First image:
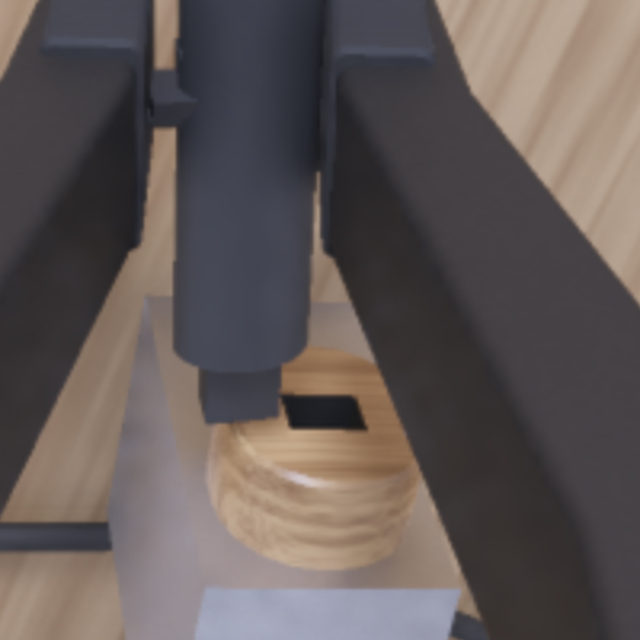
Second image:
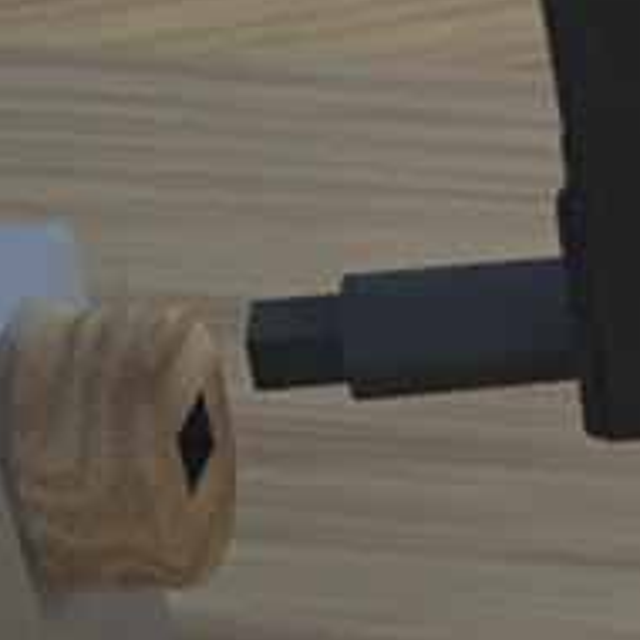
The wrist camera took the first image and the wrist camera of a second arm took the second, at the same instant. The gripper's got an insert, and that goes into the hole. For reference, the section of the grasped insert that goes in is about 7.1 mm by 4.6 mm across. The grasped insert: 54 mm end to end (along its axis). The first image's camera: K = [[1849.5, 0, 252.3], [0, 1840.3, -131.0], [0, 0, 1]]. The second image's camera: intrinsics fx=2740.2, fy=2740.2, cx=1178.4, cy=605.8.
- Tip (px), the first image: (238, 407)
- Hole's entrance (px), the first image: (323, 412)
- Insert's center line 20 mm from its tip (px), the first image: (244, 229)
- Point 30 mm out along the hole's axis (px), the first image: (382, 151)
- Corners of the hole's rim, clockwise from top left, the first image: (279, 393), (356, 395), (368, 431), (289, 429)
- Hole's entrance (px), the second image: (196, 442)
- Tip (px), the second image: (252, 346)
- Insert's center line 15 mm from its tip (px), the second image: (444, 329)
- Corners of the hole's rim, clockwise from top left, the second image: (201, 386), (215, 445), (191, 498), (176, 438)
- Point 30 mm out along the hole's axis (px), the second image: (584, 429)
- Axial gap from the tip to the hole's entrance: 3 mm
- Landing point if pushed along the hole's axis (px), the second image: (217, 347)
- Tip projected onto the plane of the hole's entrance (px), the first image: (233, 430)
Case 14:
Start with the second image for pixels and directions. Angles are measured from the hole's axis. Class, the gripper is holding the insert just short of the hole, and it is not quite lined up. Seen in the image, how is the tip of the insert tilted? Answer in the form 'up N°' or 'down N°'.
down 3.5°
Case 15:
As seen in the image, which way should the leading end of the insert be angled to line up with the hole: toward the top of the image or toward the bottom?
top
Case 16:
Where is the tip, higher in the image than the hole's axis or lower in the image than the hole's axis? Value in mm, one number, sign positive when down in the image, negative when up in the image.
-7
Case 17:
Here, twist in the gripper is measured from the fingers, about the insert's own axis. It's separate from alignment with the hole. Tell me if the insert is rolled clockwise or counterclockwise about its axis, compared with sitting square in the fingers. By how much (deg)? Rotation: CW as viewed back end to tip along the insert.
10.9° counterclockwise
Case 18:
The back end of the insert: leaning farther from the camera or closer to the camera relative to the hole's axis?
Farther
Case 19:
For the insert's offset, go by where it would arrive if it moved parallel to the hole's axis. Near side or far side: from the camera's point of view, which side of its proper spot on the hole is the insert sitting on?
Far side
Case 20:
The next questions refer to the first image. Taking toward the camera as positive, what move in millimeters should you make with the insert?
-6 mm
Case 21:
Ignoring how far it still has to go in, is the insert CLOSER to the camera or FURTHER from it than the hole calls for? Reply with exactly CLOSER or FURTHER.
CLOSER
